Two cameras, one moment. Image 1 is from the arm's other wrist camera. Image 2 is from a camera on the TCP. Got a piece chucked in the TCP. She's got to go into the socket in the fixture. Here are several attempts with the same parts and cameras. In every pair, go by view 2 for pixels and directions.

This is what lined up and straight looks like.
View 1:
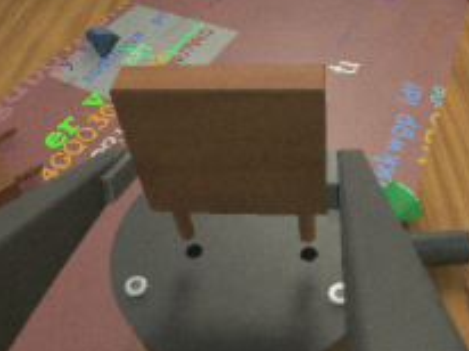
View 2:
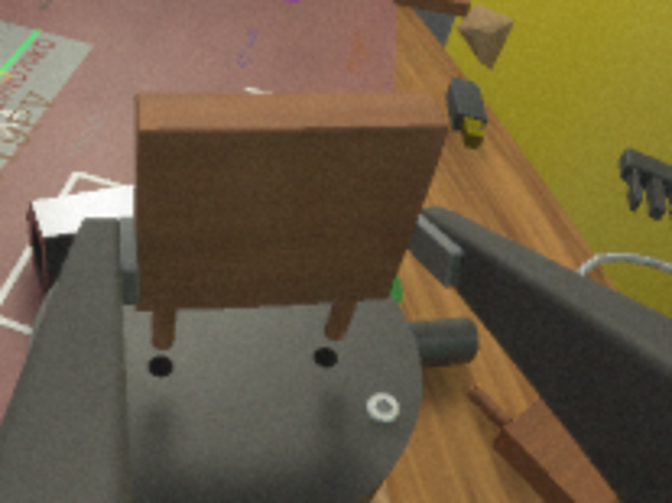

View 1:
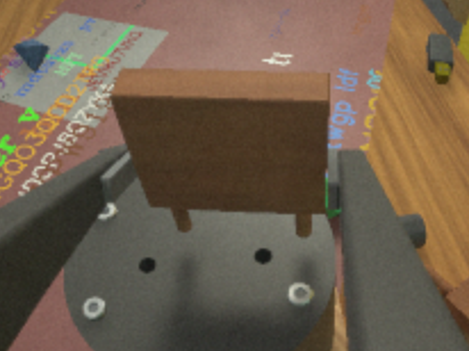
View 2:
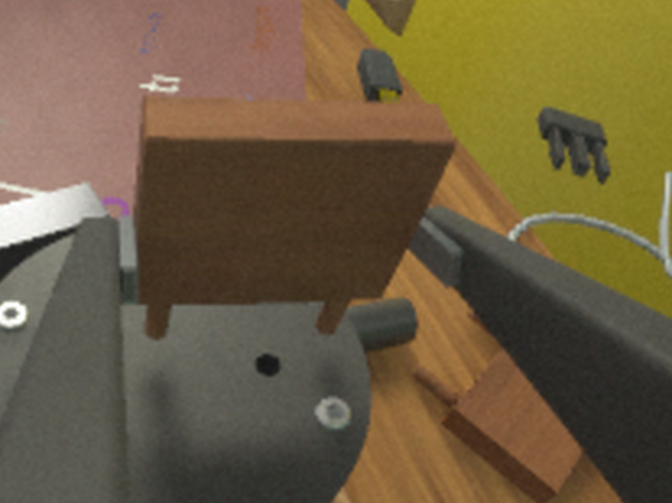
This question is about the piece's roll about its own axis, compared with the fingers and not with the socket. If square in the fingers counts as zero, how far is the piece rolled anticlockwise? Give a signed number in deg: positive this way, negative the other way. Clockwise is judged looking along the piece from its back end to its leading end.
0
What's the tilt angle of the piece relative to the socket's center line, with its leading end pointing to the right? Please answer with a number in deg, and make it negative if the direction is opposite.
-2
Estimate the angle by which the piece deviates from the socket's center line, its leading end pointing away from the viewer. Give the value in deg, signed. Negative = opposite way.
2
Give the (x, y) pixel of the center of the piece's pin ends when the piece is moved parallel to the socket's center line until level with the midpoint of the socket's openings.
x=238, y=347

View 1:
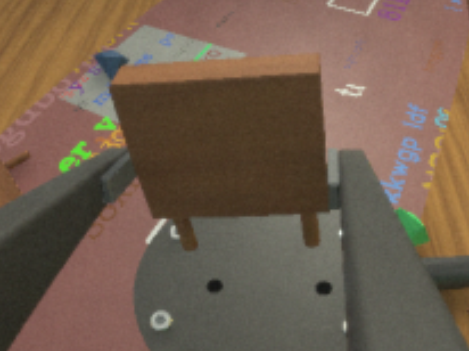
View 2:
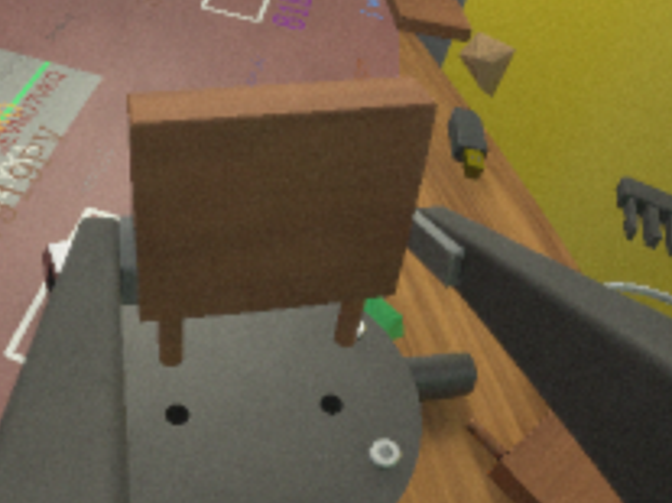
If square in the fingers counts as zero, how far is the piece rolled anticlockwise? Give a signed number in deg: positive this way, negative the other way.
2
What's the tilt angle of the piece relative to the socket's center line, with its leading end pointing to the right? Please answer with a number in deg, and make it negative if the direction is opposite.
5
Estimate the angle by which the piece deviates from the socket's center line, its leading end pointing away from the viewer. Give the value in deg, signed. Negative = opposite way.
-5
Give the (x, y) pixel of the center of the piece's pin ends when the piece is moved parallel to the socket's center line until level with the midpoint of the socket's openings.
x=244, y=411

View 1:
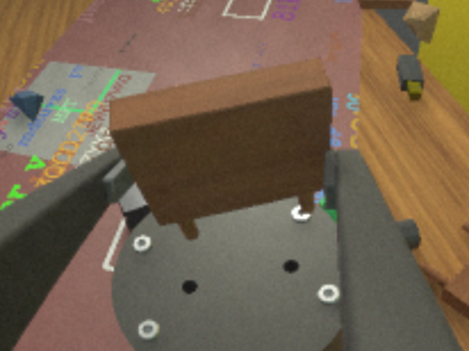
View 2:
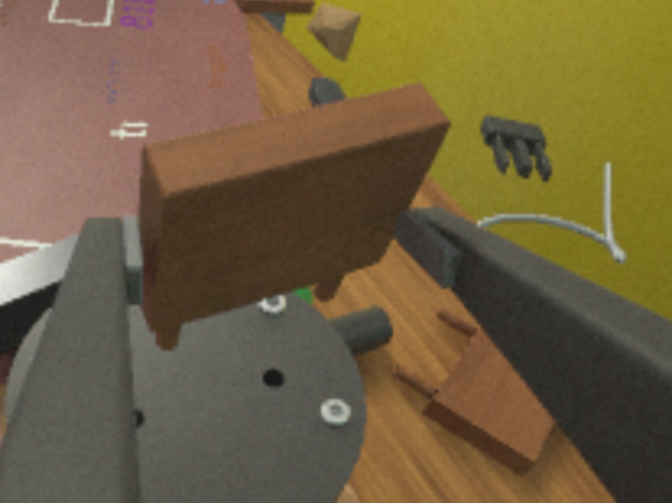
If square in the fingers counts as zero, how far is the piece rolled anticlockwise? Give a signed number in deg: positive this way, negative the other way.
16
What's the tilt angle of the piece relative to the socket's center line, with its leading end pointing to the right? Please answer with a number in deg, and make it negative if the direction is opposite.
-4
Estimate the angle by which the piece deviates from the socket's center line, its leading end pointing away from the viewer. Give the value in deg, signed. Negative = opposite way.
10
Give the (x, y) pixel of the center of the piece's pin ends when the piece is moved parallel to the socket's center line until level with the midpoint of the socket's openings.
x=233, y=391

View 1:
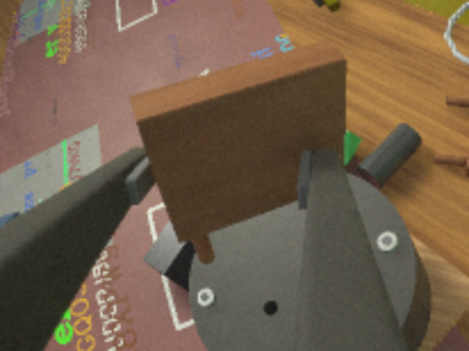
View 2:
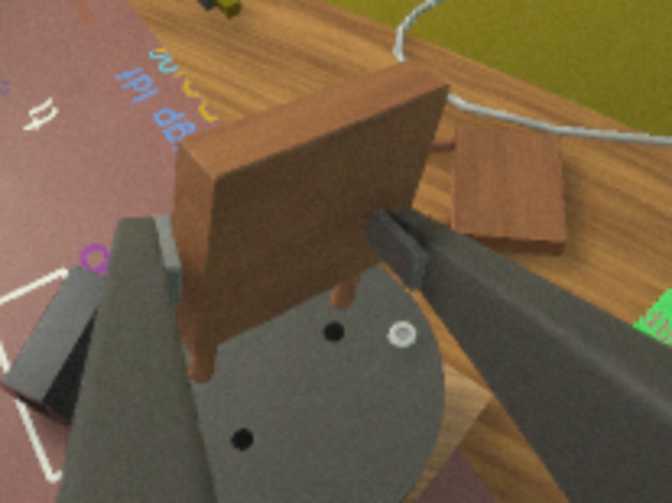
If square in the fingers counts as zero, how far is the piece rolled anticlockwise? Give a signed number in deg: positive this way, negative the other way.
27
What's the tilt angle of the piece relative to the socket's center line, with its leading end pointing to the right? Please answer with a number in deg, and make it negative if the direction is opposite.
-18
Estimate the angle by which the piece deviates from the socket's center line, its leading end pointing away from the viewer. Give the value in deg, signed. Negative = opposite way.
-13
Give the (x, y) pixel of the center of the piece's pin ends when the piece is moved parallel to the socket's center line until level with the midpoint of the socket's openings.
x=288, y=385

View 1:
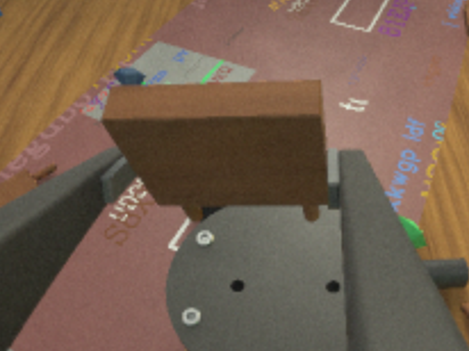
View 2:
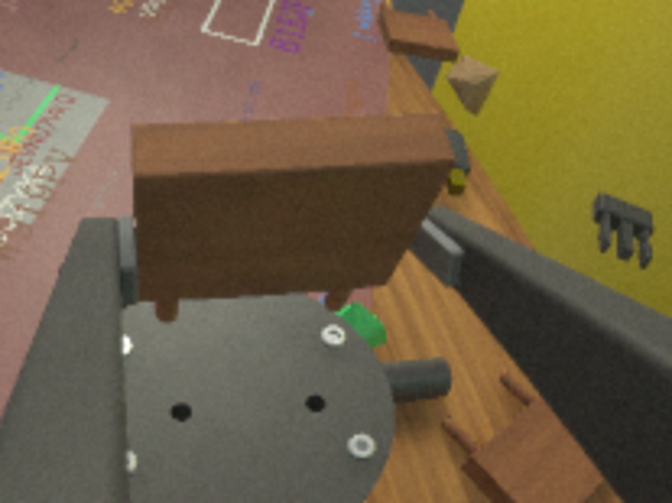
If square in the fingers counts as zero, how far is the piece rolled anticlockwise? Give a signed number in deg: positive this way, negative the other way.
0
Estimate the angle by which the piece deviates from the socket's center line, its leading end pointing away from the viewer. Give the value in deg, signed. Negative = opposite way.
14
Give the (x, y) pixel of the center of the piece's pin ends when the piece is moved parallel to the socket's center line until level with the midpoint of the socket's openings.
x=227, y=418
